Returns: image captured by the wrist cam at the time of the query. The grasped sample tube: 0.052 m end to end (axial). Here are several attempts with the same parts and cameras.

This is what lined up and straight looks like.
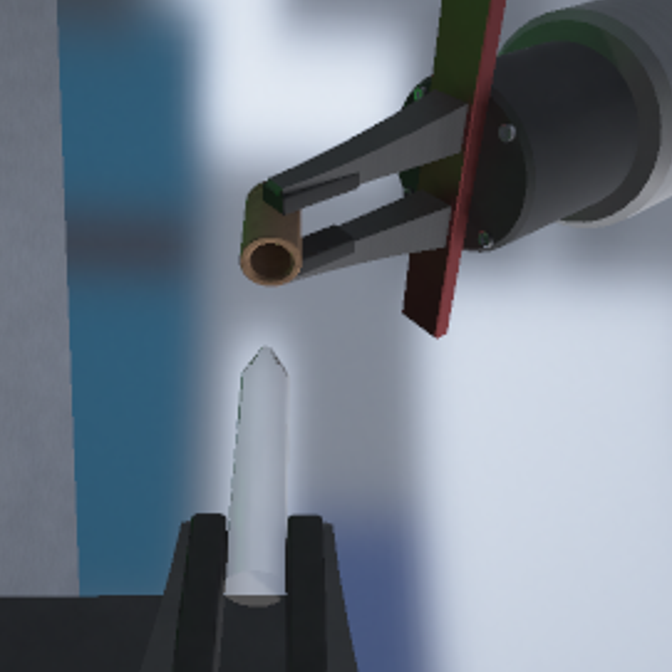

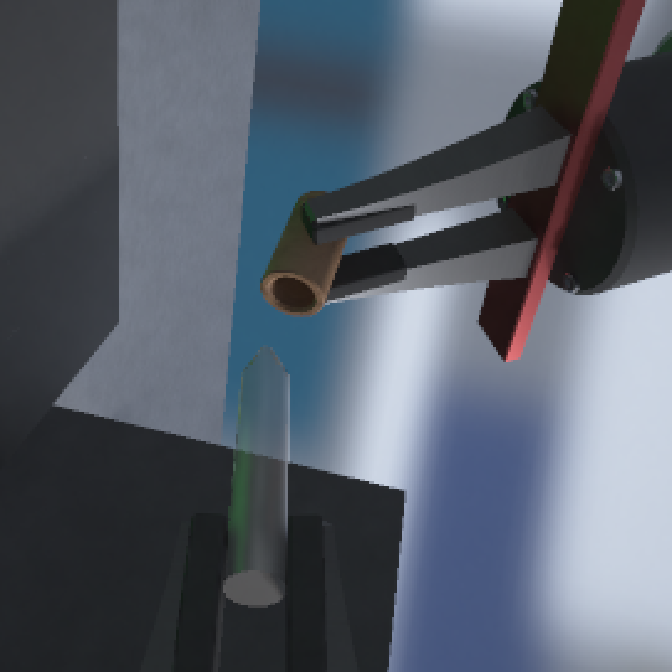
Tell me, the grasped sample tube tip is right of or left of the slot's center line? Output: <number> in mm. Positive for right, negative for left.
-0.6
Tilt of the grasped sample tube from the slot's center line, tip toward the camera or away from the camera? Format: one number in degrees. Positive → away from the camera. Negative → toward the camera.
+16
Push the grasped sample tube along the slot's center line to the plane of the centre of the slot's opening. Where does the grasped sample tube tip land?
x=290, y=289

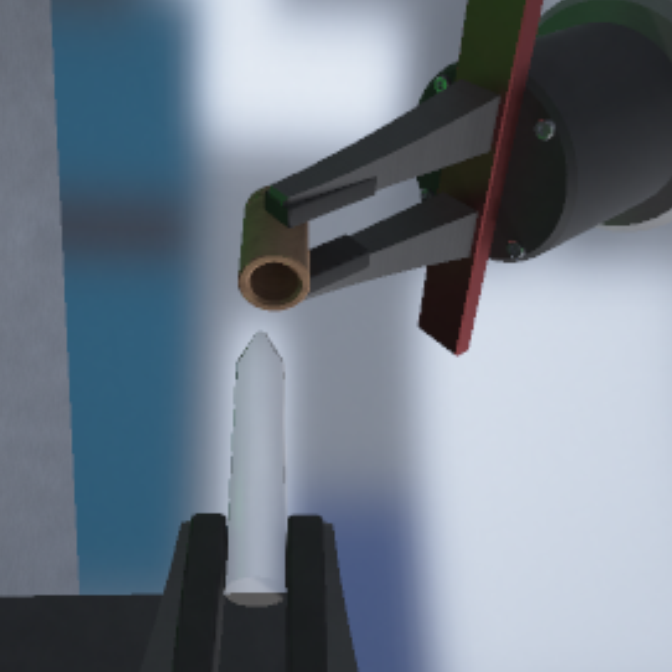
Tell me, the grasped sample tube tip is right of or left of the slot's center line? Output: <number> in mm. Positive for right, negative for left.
-2.3
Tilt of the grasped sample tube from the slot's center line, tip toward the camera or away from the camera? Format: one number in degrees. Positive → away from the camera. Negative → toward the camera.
-4
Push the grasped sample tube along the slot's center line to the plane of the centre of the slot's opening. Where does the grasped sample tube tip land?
x=262, y=307

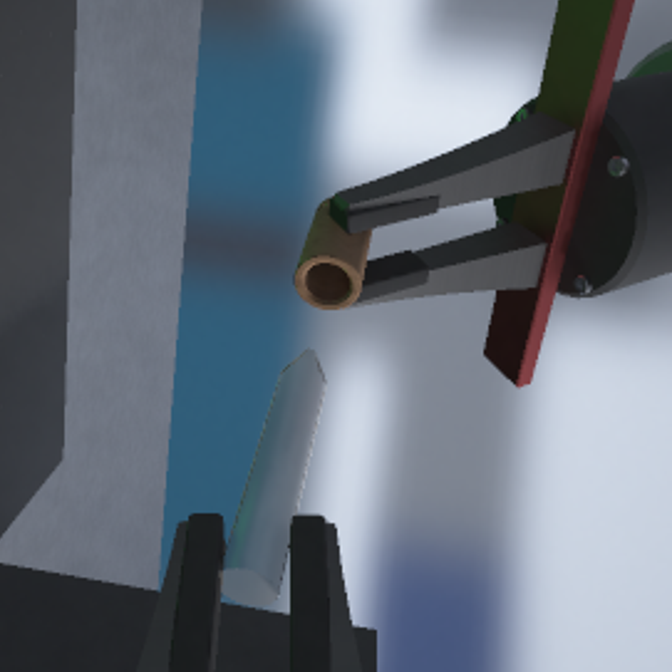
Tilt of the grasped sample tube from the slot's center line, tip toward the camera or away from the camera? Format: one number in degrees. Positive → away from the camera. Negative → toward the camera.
-1
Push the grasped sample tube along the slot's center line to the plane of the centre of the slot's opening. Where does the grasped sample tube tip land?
x=324, y=301

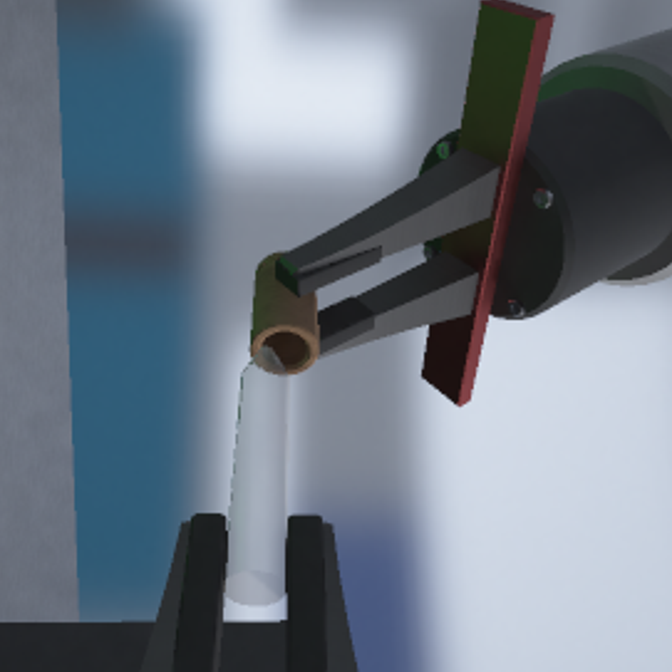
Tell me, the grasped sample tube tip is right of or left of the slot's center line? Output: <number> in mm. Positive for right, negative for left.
-3.8
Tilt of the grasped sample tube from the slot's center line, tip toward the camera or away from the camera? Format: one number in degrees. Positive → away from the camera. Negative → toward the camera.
0
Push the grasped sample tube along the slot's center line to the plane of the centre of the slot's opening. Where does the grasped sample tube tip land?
x=267, y=332

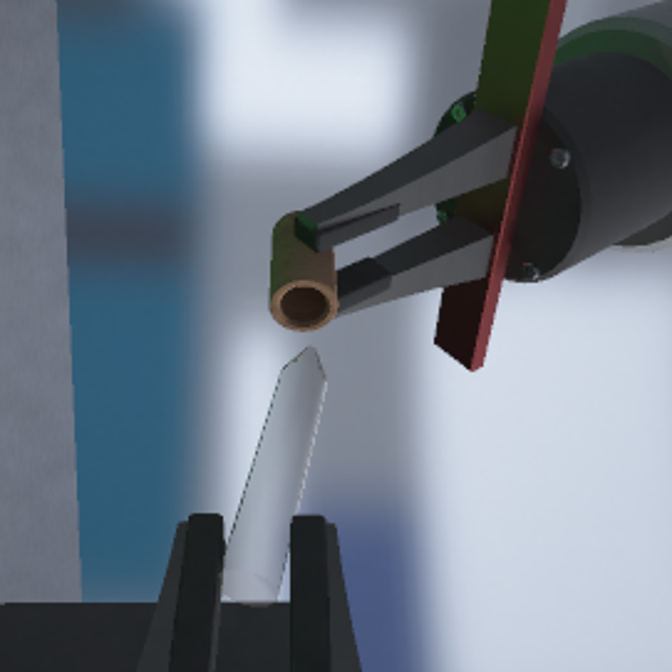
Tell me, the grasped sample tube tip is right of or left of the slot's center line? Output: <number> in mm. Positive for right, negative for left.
+1.4
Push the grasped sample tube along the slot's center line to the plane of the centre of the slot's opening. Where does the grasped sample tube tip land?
x=310, y=310

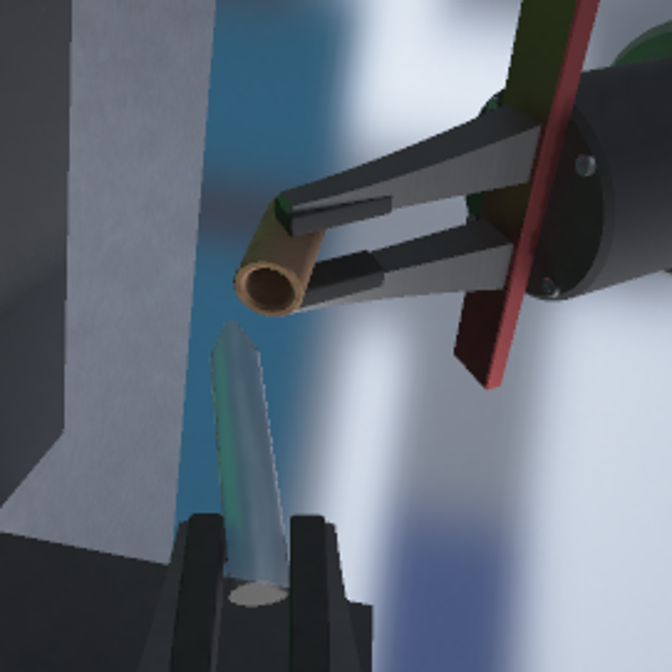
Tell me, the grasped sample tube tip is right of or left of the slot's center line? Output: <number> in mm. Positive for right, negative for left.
-4.2
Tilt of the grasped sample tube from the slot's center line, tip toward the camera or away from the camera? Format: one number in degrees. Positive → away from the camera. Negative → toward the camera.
-2
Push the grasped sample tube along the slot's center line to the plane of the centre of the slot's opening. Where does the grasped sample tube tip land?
x=246, y=288

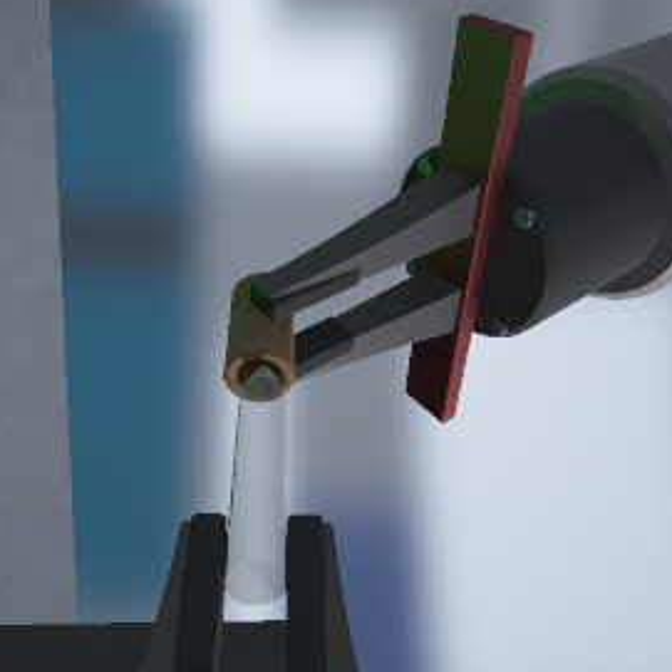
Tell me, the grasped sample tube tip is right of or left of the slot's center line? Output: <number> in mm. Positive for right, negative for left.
+1.0
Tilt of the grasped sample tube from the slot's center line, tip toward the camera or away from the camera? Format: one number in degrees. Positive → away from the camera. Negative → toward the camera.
+8
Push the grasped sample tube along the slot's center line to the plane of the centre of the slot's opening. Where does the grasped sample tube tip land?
x=264, y=369
